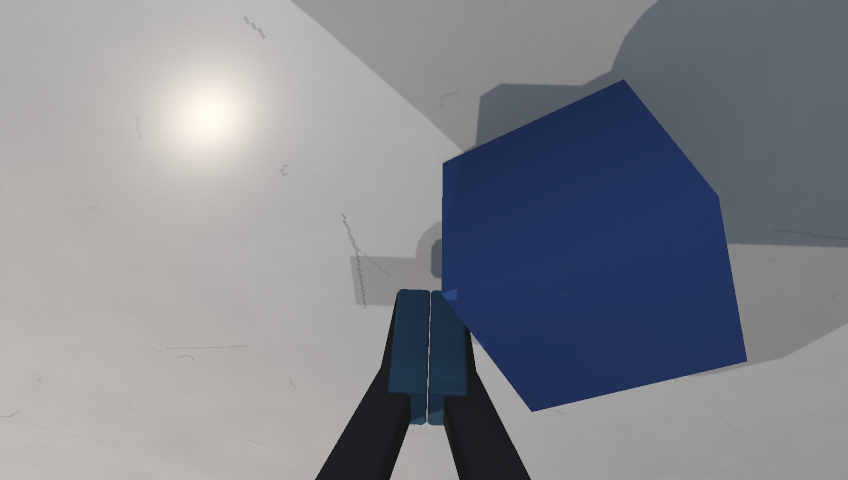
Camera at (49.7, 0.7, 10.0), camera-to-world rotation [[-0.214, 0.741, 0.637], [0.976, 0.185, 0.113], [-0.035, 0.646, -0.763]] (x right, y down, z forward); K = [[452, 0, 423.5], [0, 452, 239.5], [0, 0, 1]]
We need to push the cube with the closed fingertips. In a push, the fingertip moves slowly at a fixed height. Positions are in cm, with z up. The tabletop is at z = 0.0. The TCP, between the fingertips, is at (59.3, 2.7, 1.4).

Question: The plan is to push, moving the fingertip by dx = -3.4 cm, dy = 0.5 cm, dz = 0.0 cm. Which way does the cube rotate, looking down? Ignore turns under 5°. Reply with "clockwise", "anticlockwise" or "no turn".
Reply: clockwise

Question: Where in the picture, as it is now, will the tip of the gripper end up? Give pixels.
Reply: (482, 218)

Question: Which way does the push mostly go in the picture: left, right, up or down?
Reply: up

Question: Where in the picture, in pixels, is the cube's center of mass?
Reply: (576, 250)

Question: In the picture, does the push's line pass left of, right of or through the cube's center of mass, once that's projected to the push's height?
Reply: Left of it
